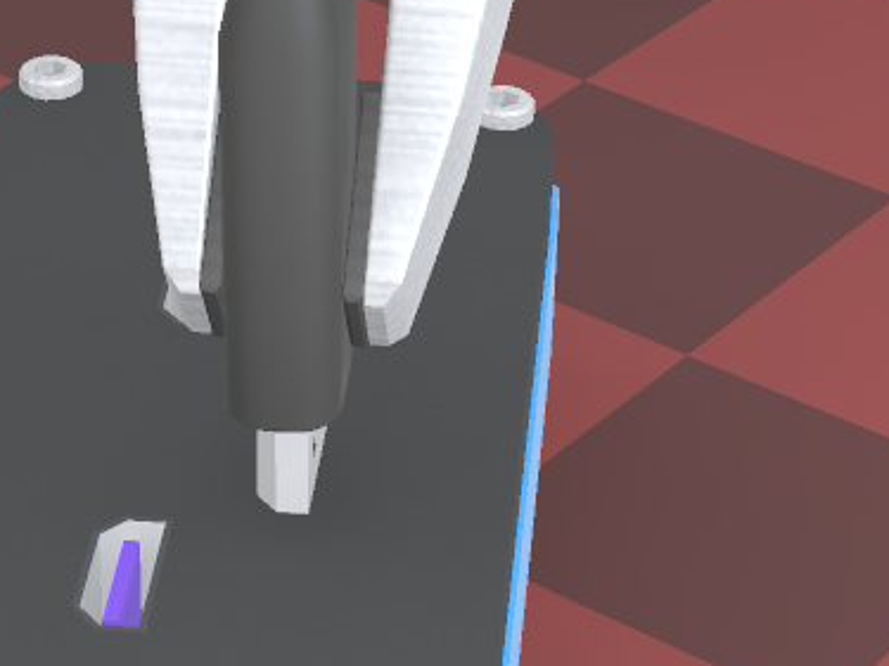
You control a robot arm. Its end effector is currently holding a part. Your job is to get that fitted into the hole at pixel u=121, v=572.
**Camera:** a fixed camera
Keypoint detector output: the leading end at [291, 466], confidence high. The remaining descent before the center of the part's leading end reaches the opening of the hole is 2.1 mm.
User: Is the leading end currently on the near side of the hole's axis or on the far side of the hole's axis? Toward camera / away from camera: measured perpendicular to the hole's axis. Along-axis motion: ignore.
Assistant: far side
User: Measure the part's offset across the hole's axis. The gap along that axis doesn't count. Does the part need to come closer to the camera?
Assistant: Yes.
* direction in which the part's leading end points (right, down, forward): [-0.03, 0.82, 0.58]
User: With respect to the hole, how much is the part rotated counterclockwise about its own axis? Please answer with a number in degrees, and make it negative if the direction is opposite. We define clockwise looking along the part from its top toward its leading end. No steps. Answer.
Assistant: -0.4
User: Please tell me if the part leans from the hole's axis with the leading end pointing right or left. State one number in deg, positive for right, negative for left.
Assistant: 0.6
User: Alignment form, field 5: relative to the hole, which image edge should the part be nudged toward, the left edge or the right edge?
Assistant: Left edge
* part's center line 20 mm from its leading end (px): [290, 263]
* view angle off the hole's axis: 54.1°
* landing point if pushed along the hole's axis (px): [291, 487]
